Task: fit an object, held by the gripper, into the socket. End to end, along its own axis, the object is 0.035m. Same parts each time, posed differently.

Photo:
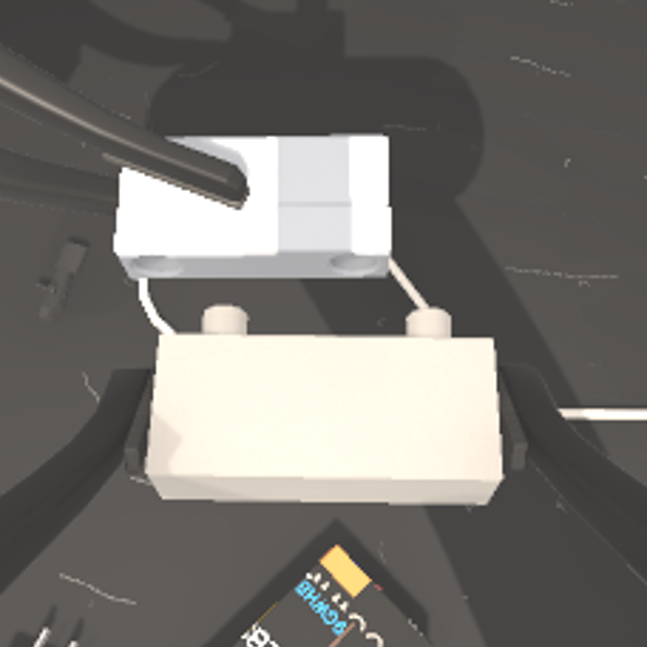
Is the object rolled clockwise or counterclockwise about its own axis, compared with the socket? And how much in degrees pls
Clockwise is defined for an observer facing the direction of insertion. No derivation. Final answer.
Clockwise, 1 deg
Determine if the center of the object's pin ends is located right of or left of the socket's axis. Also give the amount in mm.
Right, 14.4 mm
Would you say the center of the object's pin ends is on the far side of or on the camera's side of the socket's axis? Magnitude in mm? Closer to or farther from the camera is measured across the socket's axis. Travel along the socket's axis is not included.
Camera's side, 1.5 mm
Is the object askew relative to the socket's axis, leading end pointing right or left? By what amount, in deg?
Right, 1 deg
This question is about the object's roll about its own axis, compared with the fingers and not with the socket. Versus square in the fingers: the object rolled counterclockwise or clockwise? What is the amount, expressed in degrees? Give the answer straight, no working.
0 deg
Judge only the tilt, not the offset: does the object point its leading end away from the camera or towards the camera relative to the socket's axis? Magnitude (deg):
Away, 5 deg

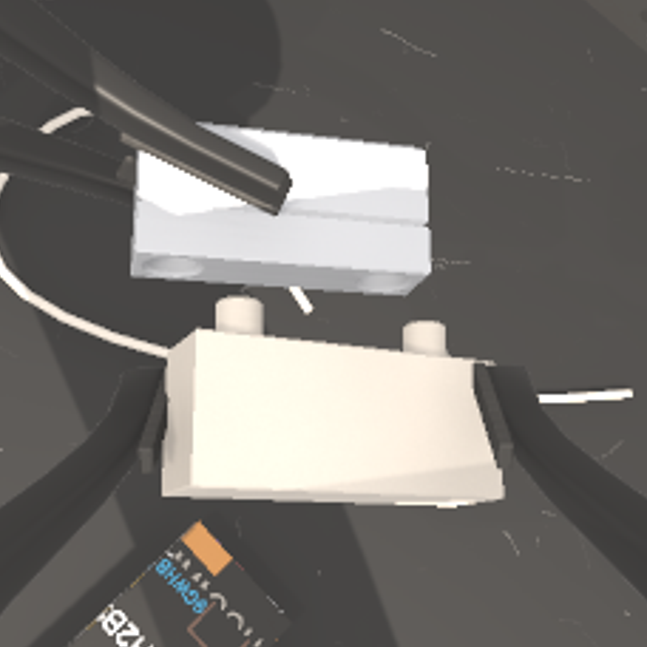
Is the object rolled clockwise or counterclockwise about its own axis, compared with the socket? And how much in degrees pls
Clockwise, 11 deg
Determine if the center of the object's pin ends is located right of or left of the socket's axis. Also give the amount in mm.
Right, 10.4 mm
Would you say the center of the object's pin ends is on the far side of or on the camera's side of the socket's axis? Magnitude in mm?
Far side, 10.2 mm
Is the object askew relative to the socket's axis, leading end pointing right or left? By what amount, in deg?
0 deg
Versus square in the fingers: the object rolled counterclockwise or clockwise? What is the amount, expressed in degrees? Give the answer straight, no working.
Clockwise, 26 deg
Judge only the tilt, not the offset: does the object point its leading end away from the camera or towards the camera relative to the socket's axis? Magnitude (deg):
0 deg

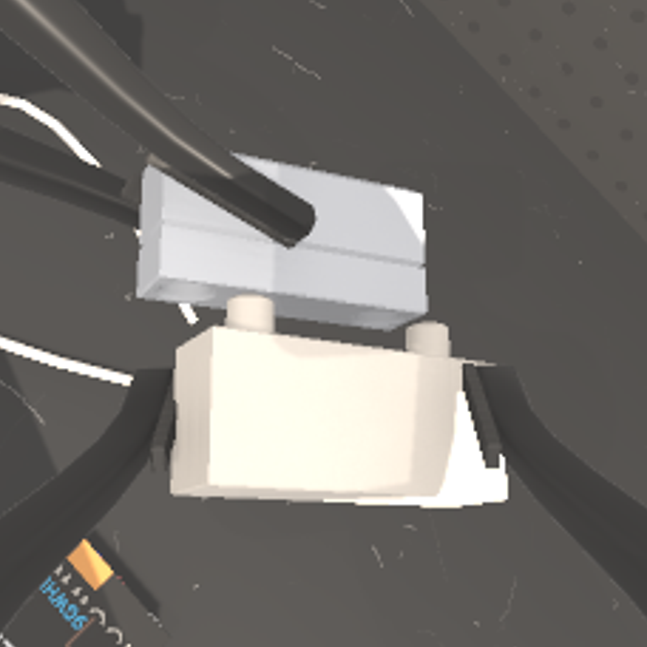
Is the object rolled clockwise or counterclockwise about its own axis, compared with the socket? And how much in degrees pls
Clockwise, 3 deg
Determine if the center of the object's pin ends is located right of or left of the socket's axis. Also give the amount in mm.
Right, 10.9 mm
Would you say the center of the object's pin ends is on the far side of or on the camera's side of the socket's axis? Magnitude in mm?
Far side, 5.2 mm
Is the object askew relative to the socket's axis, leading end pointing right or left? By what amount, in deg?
0 deg
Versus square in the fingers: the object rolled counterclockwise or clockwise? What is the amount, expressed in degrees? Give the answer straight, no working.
Clockwise, 30 deg
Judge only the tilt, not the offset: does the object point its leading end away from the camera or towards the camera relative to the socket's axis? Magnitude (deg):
0 deg

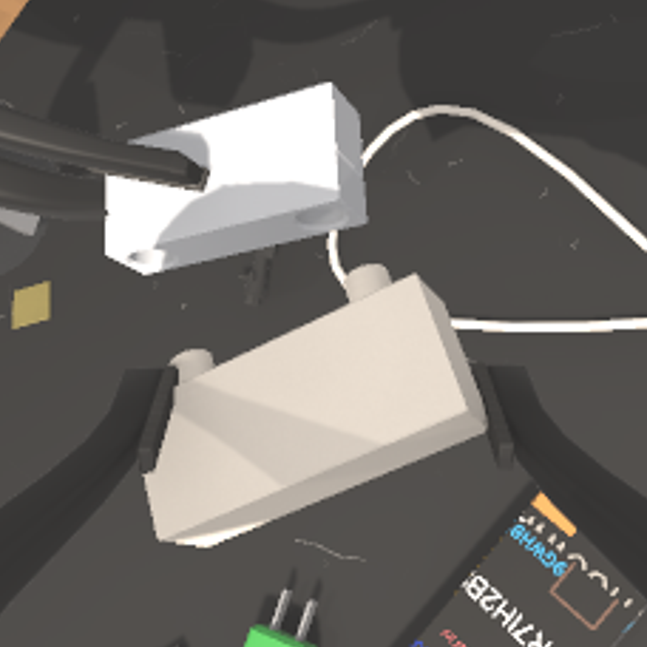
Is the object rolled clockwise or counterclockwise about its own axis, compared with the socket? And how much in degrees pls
Clockwise, 1 deg
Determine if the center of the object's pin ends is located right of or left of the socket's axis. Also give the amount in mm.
Right, 7.7 mm
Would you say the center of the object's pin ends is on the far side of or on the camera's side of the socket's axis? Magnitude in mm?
Camera's side, 3.9 mm
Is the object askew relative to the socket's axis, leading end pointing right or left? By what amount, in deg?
Left, 13 deg
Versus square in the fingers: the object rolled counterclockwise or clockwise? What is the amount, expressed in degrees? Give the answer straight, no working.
Counterclockwise, 24 deg
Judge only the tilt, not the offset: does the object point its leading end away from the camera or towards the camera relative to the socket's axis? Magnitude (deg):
Away, 9 deg

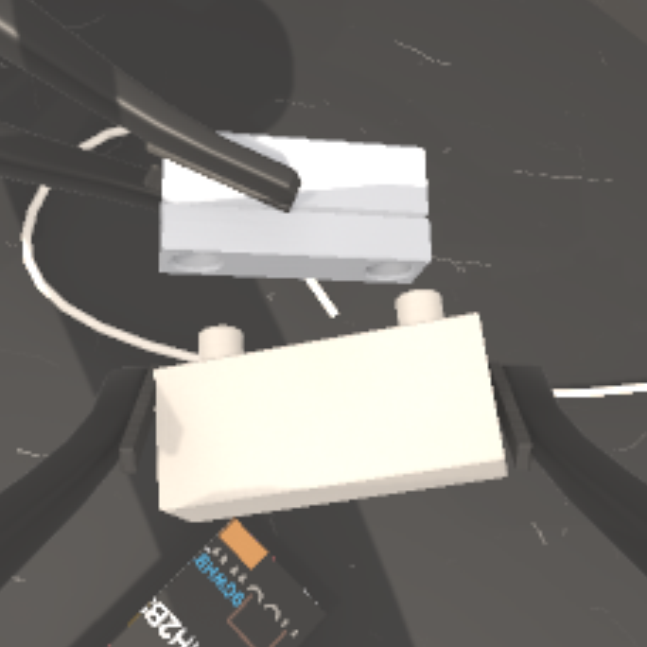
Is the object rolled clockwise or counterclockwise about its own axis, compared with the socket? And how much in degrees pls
Counterclockwise, 24 deg
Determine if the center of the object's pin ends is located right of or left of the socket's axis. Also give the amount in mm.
Right, 4.2 mm
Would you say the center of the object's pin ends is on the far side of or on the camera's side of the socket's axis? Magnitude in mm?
Camera's side, 4.3 mm
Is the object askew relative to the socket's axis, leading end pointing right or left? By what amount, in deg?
Left, 4 deg
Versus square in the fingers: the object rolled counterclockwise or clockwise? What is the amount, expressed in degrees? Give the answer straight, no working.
Counterclockwise, 12 deg
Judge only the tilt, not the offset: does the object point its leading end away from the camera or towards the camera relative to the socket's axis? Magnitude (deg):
Away, 4 deg
